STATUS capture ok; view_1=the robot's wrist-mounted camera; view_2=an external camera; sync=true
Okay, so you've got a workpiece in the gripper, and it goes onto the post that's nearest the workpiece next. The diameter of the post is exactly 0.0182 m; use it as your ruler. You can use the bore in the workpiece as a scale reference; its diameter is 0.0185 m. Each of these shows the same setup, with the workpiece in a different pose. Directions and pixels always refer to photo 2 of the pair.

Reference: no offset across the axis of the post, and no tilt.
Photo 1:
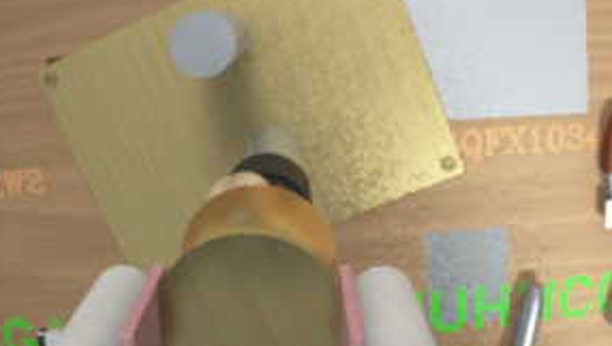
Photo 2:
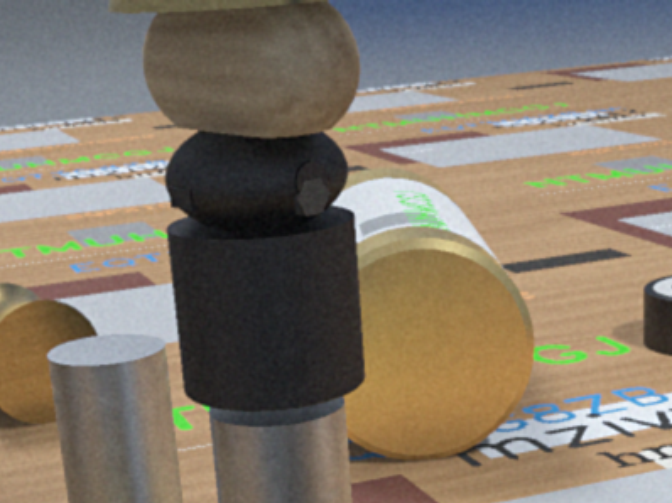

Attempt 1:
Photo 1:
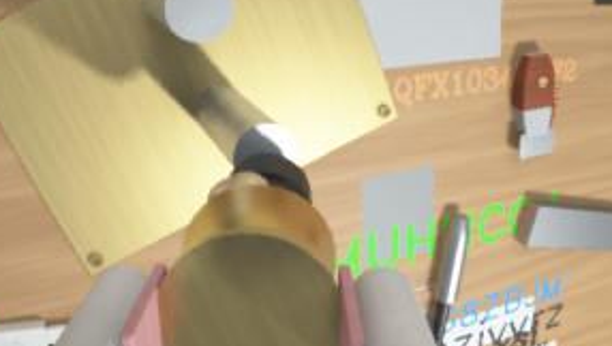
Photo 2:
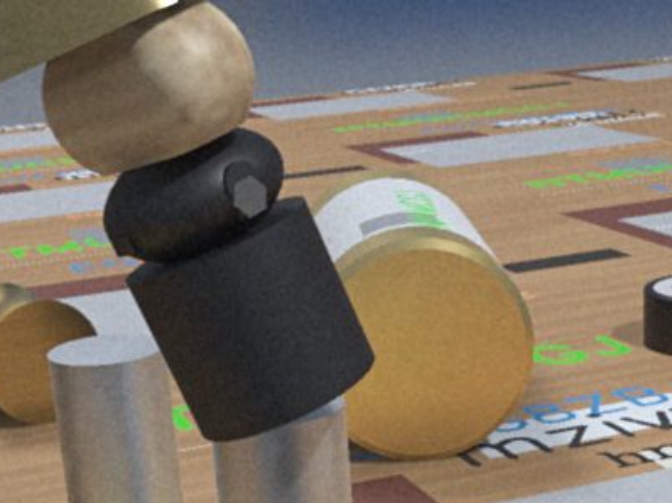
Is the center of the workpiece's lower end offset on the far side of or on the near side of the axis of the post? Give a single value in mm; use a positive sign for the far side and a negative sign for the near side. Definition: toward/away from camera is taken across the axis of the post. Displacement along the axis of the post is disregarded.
-10.0
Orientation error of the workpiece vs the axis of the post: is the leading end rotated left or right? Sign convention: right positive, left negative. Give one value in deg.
20
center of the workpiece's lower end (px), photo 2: (288, 396)
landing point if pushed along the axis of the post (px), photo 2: (291, 427)
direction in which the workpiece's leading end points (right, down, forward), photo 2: [0.40, 0.85, 0.33]
